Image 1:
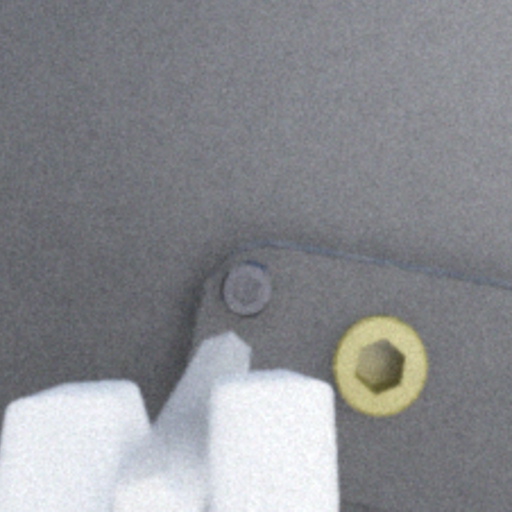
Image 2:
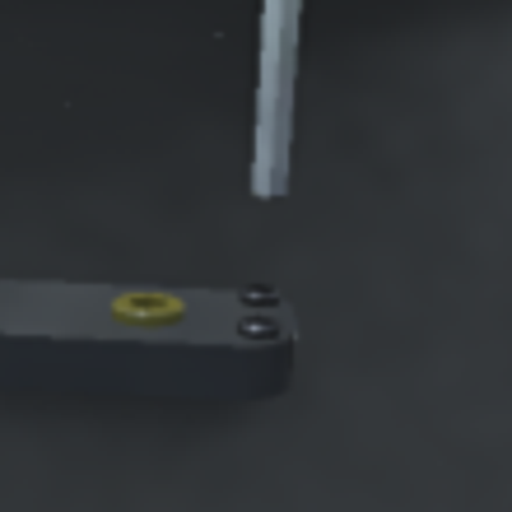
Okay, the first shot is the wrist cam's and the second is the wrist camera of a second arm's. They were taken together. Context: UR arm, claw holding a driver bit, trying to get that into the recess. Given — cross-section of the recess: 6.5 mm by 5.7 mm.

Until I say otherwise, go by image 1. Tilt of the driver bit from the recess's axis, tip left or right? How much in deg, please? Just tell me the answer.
0 degrees
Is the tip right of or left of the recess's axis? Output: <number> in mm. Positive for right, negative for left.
-17
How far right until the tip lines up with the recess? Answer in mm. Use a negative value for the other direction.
17
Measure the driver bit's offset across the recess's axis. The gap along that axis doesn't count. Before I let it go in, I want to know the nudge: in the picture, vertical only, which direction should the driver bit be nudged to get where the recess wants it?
Down
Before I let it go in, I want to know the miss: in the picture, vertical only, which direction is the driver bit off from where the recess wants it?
Up
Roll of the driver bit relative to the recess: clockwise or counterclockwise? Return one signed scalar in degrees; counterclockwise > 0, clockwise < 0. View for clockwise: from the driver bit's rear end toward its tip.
-1
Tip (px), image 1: (224, 359)
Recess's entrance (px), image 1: (380, 366)
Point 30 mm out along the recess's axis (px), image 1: (399, 422)
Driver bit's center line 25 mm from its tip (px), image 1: (202, 410)
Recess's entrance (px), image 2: (148, 302)
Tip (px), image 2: (269, 194)
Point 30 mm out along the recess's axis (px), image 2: (155, 105)
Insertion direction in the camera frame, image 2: [-0.02, 0.90, 0.43]
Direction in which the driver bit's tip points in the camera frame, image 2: [-0.02, 0.90, 0.43]
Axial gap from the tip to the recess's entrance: 18 mm
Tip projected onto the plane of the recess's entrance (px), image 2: (261, 309)
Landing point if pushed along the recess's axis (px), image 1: (235, 334)
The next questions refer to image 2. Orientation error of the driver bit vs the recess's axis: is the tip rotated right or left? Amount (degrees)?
0 degrees
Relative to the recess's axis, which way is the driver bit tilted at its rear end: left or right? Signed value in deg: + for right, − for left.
0
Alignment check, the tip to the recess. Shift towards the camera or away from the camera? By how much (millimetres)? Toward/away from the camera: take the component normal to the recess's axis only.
Away, 1 mm
